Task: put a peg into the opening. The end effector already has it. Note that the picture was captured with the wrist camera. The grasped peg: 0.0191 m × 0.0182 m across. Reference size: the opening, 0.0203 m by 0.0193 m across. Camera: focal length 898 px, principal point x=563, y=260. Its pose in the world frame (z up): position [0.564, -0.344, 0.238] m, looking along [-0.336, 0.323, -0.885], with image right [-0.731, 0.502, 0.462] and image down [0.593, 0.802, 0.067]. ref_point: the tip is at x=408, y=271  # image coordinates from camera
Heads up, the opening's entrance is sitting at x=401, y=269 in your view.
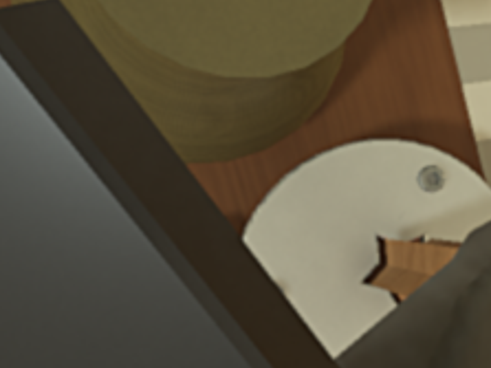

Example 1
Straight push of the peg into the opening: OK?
Yes. It's lined up and straight, so slide it straight in.

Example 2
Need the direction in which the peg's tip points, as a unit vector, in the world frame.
[0.00, 0.01, -1.00]

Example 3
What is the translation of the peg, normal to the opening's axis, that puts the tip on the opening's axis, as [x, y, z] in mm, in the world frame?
[0.1, -0.3, 0.0]

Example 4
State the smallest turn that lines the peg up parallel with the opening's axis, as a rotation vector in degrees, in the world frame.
[0, 0, 0]

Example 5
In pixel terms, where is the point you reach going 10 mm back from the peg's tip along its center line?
x=421, y=274

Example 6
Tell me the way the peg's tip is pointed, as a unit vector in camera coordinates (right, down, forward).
[-0.46, -0.06, 0.89]

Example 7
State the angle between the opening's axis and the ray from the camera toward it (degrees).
18°

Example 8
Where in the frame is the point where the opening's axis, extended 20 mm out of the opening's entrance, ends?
x=427, y=275

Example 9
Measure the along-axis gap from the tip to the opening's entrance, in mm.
5 mm

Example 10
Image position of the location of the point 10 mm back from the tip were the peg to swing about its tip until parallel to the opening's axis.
x=421, y=274

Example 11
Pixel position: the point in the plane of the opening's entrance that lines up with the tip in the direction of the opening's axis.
x=402, y=269
